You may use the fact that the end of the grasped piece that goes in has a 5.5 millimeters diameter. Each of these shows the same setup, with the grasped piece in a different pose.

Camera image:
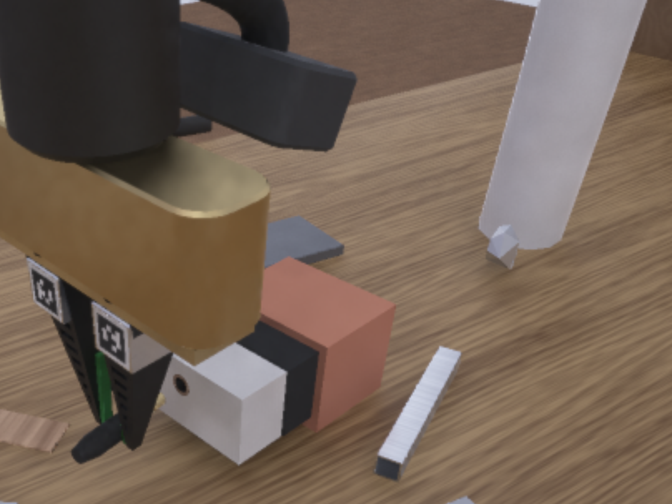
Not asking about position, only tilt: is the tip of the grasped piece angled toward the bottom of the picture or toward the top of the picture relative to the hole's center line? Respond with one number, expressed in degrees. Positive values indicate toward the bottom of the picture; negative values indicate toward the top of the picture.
-4
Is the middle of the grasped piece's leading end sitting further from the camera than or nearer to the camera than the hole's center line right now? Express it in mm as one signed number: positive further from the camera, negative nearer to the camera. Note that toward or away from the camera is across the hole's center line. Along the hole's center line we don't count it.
0
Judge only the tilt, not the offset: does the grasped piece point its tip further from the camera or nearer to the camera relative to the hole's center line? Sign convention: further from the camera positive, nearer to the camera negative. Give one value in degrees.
4

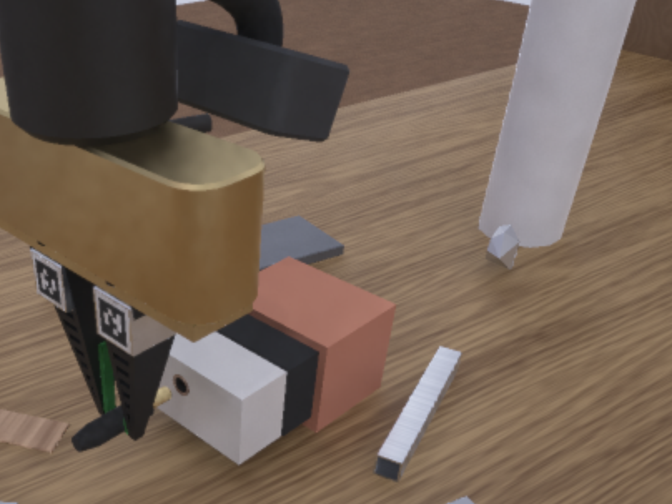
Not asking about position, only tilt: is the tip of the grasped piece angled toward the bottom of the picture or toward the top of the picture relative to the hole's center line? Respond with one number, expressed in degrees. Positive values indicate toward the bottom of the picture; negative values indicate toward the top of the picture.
0
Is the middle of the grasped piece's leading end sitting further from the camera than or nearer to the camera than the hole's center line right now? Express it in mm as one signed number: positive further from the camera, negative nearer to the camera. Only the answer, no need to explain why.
0
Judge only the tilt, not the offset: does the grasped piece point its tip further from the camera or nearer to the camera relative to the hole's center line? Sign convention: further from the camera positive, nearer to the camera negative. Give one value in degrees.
0
